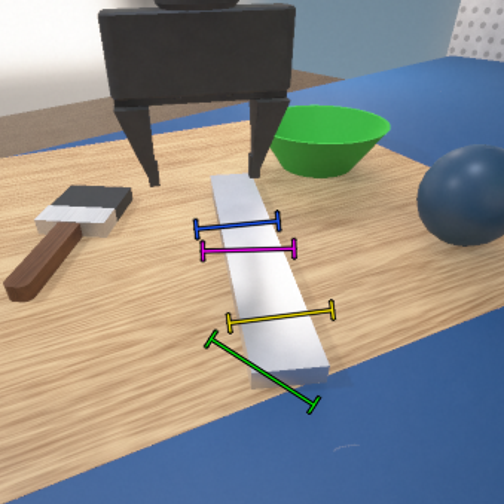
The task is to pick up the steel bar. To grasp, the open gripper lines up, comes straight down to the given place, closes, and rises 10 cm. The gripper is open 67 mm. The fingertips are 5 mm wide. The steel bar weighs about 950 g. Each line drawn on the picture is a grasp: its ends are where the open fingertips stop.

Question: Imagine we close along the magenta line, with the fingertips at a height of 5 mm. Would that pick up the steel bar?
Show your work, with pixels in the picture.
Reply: Open fingertips: [202, 251] and [294, 248]
Way in: clear.
The fingers overlap it by 7 mm from their tips.
Width at the pads: 39 mm
Once gripped, the pads press on it about 5° from head-on.
Weight: about 950 g
Center of mass: [250, 247], 3 mm horizontally from the middle of where it's gripped
The pads can hold that.
Answer: Yes.
